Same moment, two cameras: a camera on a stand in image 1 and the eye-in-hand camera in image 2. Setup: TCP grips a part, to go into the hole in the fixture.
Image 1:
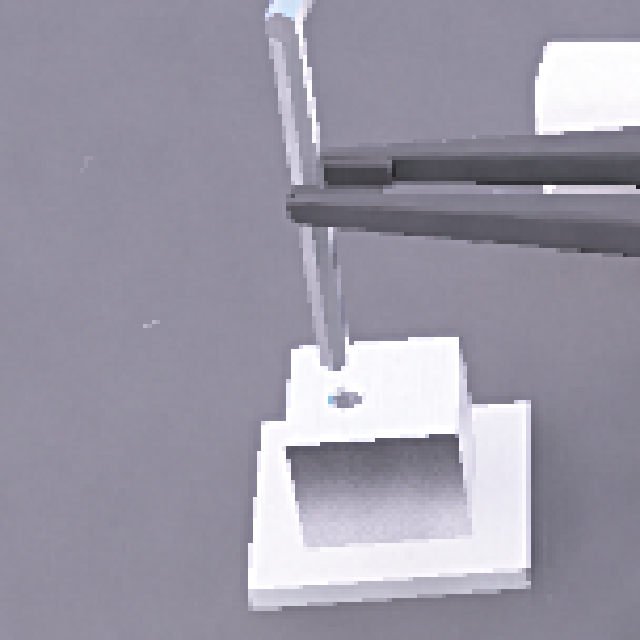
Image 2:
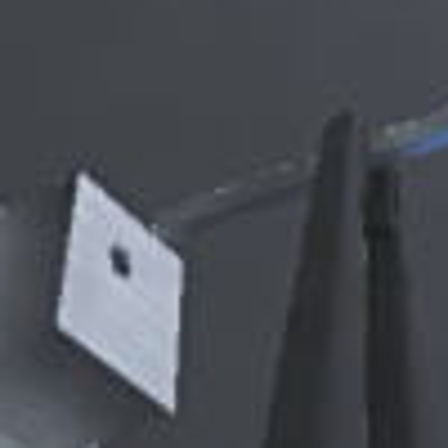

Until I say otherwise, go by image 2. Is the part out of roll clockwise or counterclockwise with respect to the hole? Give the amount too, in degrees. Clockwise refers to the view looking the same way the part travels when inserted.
Can't tell exactly from this view: somewhere between 20 degrees clockwise and 18 degrees counterclockwise. I'd look again from closer, or from another side.
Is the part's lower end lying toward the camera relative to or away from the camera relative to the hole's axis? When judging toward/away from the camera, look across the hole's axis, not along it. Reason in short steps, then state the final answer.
Image 2: tip at (161, 228), hole at (122, 261)
Image 1: tip at (336, 364), hole at (346, 397)
Let g be the gap along the axis, d the offset away from image 2's camera, and s the offset downward in image 2
s ≈ -2.3 mm
In image 2 it looks 8.0 mm out along the axis: 0.86 g + 0.51 d = 8.0
In image 1 it looks -0.8 mm across the axis (right is positive): -0.65 d + 0.76 s = -0.8
Solving: g = 10.2 mm, d = -1.5 mm
Answer: Toward
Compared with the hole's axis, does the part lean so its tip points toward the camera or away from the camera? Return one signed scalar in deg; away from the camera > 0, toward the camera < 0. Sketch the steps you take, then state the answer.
If it were straight, the part would be seen about 61° from end-on
It's seen about 66° from end-on
Its back end leans 66 - 61 = 5° away from the camera, so its tip points toward the camera
Answer: -5
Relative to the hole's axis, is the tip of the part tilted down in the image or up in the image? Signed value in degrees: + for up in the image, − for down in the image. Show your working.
Tip at (161, 228)
50 mm back along its center line: (434, 131)
If it were straight, that would be at (417, 104)
The difference has a component of 32.1 px down in the image
At about 6.26 px/mm, that's 32.1 / 6.26 = 5.1 mm
Its back end leans asin(5.1 / 50) = 6° that way, so its tip points up in the image
Answer: +6
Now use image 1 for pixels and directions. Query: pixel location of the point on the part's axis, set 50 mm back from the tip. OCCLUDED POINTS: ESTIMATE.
(299, 125)
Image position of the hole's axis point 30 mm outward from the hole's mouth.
(323, 270)
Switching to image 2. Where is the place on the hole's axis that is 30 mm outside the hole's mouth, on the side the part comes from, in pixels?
(267, 192)
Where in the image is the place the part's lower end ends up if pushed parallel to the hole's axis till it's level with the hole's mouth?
(112, 251)
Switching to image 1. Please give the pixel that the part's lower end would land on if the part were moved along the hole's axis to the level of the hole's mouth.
(344, 406)
